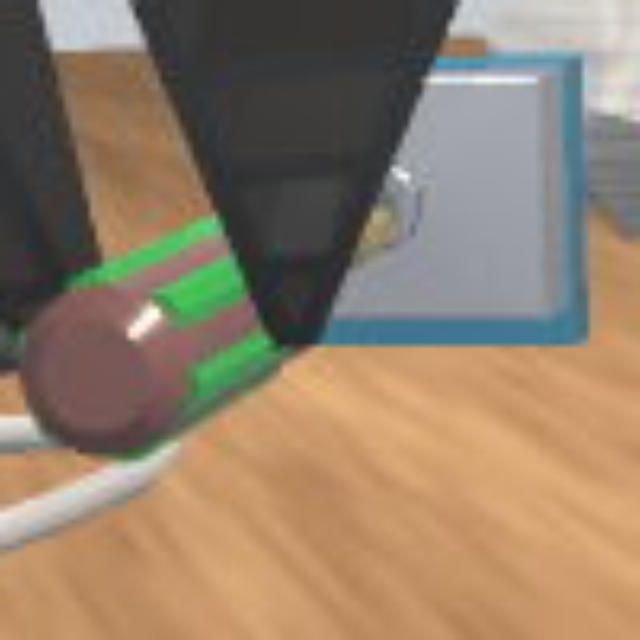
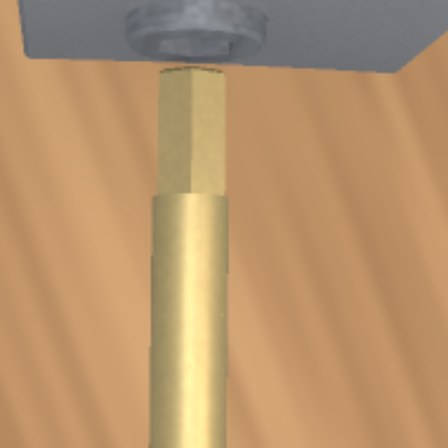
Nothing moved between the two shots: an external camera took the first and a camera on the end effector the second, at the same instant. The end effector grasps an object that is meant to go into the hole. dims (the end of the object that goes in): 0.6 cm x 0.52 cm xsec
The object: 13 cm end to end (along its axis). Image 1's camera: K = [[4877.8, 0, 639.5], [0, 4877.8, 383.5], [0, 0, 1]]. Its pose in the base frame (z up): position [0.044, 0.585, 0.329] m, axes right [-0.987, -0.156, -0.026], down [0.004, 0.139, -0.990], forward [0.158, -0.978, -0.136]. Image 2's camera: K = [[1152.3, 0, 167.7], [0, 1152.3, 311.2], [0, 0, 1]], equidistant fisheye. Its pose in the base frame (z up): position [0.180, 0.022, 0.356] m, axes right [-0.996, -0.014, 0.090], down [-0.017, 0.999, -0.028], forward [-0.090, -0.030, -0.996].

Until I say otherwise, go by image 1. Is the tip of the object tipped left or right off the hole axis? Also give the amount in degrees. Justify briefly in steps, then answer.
Tip at (373, 228)
50 mm back along its center line: (282, 277)
If it were straight, that would be at (281, 276)
The difference has a component of 0.9 px right
At about 8.64 px/mm, that's 0.9 / 8.64 = 0.1 mm
Its rear end leans asin(0.1 / 50) = 0° that way
Answer: 0°

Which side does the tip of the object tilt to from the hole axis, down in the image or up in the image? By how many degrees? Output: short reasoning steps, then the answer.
Tip at (373, 228)
50 mm back along its center line: (282, 277)
If it were straight, that would be at (281, 276)
The difference has a component of 0.9 px down in the image
At about 8.79 px/mm, that's 0.9 / 8.79 = 0.1 mm
Its rear end leans asin(0.1 / 50) = 0° that way
Answer: 0°

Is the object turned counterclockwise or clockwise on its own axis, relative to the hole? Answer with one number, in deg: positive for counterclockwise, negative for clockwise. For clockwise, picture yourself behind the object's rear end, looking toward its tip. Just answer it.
+5

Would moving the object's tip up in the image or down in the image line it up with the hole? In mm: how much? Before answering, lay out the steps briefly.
Tip at (373, 228), hole at (375, 207)
Gap along the axis ≈ 1.5 mm
Pushed straight in, it lands at (376, 227)
Its miss has a component of 20.0 px down in the image
Scale that way ≈ 8.07 px/mm
Offset = 20.0 / 8.07 = 2.5 mm
Answer: Up, 2.5 mm

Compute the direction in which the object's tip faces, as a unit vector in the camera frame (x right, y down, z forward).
[0.15, -0.14, 0.98]

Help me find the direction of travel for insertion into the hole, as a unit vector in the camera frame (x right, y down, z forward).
[0.16, -0.14, 0.98]

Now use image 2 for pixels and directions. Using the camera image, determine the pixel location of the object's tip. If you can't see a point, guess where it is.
(191, 73)

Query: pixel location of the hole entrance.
(195, 47)

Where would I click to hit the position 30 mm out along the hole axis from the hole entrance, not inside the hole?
(190, 437)

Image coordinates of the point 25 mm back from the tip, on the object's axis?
(188, 390)

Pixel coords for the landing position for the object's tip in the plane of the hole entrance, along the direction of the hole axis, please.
(192, 54)
